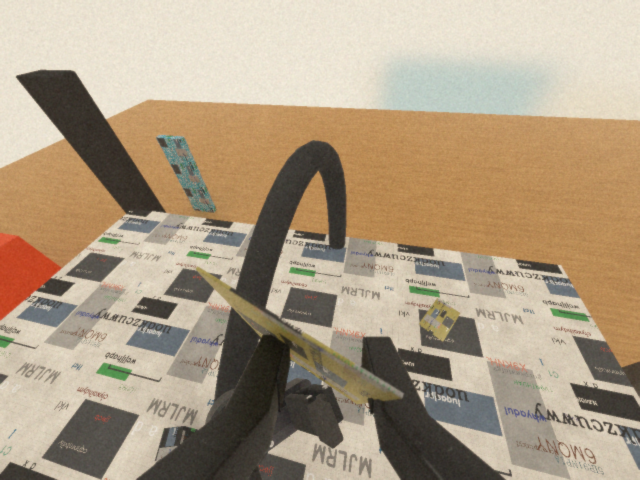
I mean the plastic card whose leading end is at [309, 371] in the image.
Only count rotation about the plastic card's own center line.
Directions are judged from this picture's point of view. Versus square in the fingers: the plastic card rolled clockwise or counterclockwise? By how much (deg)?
29° clockwise
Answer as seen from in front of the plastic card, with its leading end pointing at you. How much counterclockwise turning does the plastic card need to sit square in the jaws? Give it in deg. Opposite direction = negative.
-29
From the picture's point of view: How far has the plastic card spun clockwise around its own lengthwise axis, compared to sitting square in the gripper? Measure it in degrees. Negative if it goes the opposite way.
29
